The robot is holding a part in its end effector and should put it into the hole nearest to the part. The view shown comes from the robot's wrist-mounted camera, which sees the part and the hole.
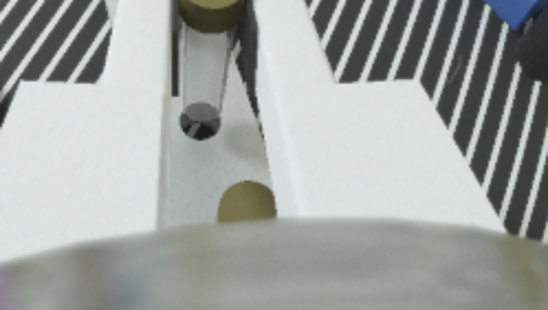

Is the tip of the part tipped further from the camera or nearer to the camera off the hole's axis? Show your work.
If it were straight, the part would be seen about 22° from end-on
It's seen about 24° from end-on
Its rear end leans 24 - 22 = 2° further from the camera, so its tip points nearer to the camera
Answer: Nearer
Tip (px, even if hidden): [202, 105]
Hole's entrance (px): [200, 121]
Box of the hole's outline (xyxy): [179, 102, 221, 140]
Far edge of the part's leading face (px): [203, 88]
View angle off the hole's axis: 20°
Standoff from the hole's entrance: 11.6 mm
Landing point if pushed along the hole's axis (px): [200, 120]
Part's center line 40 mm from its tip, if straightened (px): [208, 34]
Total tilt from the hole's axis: 2°
